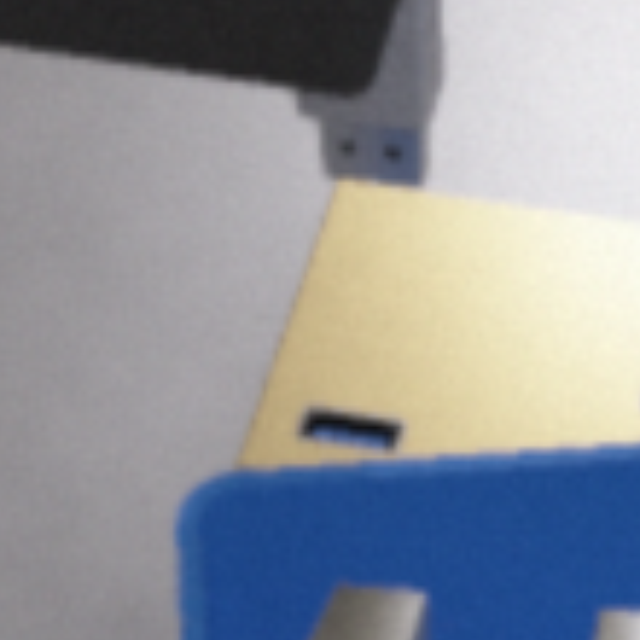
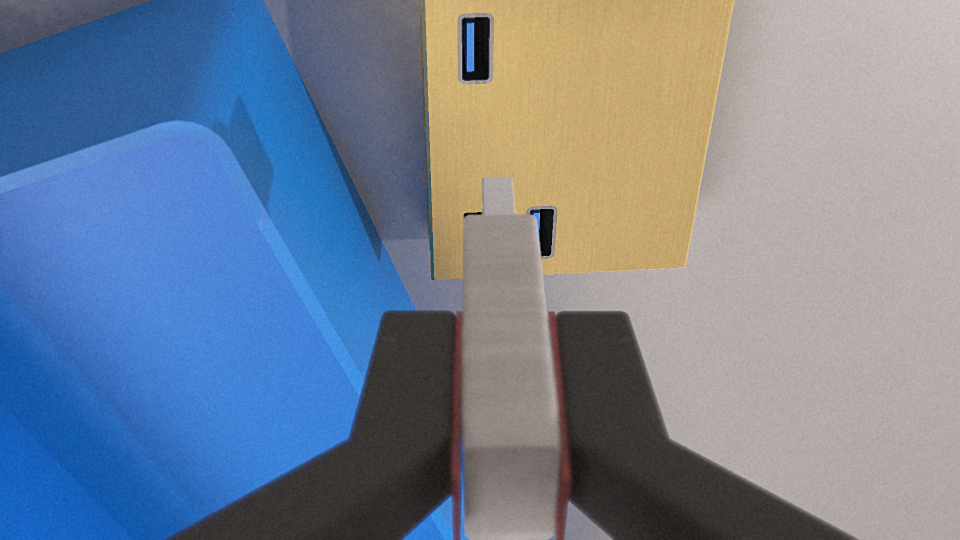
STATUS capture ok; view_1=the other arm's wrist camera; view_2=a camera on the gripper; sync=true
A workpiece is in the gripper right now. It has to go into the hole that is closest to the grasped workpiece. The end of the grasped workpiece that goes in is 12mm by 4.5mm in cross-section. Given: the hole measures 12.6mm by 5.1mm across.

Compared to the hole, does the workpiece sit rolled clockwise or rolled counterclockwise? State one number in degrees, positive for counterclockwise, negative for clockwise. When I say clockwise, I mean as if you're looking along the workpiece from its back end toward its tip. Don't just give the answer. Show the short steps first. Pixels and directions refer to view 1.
Across its tip, its midline runs from [327, 165] to [427, 178]
Matched to the hole, that would run from [327, 165] to [427, 178]
So it's rolled about 0°
=> 0

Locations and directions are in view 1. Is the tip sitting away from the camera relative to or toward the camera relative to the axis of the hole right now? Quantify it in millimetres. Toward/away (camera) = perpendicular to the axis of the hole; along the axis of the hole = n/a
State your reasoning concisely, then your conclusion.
View 1: tip at [377, 171], hole at [351, 429]
View 2: tip at [496, 210], hole at [475, 49]
Let g be the gap along the axis, d the offset away from view 1's camera, and s the offset to the right in view 1
s ≈ 3.6 mm
In view 1 it looks 30.0 mm out along the axis: 0.68 g + 0.74 d - 0.01 s = 30.0
In view 2 it looks -1.1 mm across the axis (right is positive): 1.0 d + 0.07 s = -1.1
Solving: g = 45.6 mm, d = -1.4 mm
=> toward, 1.4 mm

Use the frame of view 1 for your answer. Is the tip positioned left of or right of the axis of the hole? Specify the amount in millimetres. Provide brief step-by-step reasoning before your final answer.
Tip at [377, 171], hole at [351, 429]
Gap along the axis ≈ 45.7 mm
Pushed straight in, it lands at [379, 436]
Its miss has a component of 27.8 px right
Scale that way ≈ 7.73 px/mm
Offset = 27.8 / 7.73 = 3.6 mm
=> right, 3.6 mm

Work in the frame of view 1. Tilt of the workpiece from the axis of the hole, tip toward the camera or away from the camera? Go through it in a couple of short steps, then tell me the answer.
Tip at [377, 171]
10 mm back along its center line: [372, 109]
If it were straight, that would be at [376, 105]
The difference has a component of 3.5 px toward the camera
At about 5.69 px/mm, that's 3.5 / 5.69 = 0.6 mm
Its back end leans asin(0.6 / 10) = 3° that way, so its tip points away from the camera
=> away

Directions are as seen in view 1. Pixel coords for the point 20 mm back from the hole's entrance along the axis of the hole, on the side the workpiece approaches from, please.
[349, 320]

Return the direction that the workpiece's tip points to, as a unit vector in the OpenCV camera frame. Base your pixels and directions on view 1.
[0.01, 0.65, 0.76]

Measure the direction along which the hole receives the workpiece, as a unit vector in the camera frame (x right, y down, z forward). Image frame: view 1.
[-0.04, 0.70, 0.71]

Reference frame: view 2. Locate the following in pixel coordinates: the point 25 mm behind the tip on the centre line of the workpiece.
[502, 318]

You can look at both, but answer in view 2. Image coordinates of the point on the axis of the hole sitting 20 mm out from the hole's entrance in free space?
[485, 103]

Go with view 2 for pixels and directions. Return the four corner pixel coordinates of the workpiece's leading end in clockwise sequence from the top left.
[481, 176], [512, 176], [511, 243], [481, 243]

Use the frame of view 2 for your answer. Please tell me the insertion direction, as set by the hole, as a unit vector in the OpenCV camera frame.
[-0.08, -0.63, 0.77]

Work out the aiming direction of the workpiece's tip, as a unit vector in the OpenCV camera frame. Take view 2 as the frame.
[-0.01, -0.60, 0.80]

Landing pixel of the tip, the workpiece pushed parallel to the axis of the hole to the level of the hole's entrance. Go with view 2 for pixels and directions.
[473, 68]
